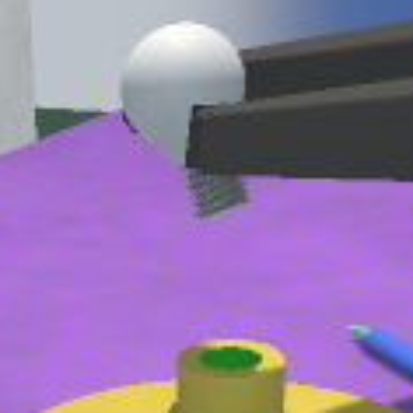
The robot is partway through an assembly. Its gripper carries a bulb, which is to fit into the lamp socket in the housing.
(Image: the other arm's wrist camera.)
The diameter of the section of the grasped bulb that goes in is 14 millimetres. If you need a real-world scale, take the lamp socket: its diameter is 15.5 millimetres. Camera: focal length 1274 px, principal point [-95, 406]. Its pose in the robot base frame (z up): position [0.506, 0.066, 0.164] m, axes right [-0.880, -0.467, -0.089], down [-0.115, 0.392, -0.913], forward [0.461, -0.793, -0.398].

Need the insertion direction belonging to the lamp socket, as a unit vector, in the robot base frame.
[0.00, 0.00, -1.00]

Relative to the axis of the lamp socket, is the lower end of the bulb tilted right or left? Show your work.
Lower end at [225, 211]
30 mm back along its center line: [183, 91]
If it were straight, that would be at [226, 84]
The difference has a component of 43.1 px left
At about 4.43 px/mm, that's 43.1 / 4.43 = 9.7 mm
Its top leans asin(9.7 / 30) = 19° that way, so its lower end points right
Answer: right

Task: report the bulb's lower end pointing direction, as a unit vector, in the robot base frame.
[-0.36, 0.07, -0.93]

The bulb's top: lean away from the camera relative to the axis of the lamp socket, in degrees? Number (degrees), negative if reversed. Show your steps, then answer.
If it were straight, the bulb would be seen about 74° from end-on
It's seen about 85° from end-on
Its top leans 85 - 74 = 11° away from the camera, so its lower end points toward the camera
Answer: 11

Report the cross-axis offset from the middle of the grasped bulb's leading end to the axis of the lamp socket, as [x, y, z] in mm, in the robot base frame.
[-1.8, 0.4, 0.0]

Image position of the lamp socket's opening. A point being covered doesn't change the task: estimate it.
[230, 358]

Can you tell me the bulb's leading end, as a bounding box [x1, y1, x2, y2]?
[197, 201, 252, 221]

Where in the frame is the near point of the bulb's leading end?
[223, 215]

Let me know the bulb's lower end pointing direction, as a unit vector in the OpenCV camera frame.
[0.36, 0.92, 0.15]

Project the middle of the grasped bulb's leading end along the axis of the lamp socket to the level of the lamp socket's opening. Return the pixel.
[223, 357]
